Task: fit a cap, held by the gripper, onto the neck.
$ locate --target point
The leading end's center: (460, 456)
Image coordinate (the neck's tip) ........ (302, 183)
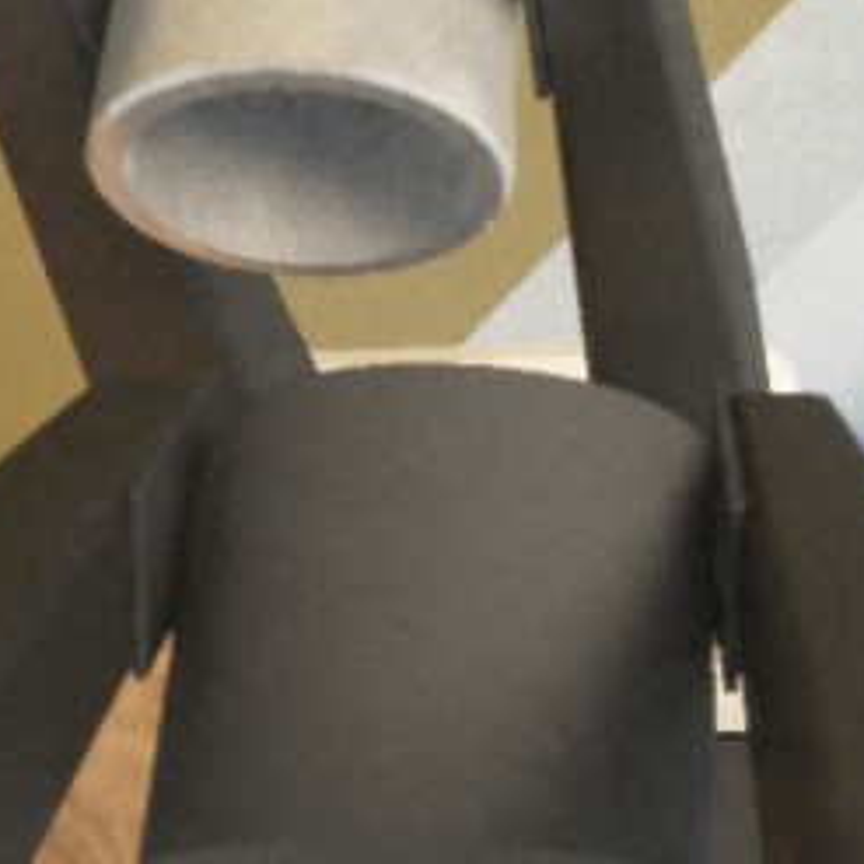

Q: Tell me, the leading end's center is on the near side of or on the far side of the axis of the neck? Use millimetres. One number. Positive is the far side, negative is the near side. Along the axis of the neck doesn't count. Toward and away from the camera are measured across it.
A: 11.6

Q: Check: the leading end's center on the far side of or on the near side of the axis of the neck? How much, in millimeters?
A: far side, 11.6 mm

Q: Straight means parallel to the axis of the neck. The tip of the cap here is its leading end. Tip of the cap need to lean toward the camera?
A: No

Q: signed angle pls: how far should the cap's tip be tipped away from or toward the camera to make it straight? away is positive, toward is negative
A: +3°

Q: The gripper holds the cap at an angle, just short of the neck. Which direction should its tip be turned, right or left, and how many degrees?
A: Left, 2 degrees

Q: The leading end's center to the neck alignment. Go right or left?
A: left
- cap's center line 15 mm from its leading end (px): (439, 756)
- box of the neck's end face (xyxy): [94, 71, 503, 276]
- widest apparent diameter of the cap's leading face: 508 px
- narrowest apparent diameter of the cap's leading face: 171 px
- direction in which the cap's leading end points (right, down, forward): [0.02, -0.84, 0.55]
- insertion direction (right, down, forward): [-0.02, -0.81, 0.58]
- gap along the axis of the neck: 9.6 mm
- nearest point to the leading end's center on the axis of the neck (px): (284, 358)
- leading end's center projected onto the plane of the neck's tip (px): (466, 295)
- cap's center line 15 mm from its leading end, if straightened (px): (449, 753)
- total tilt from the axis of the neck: 3°
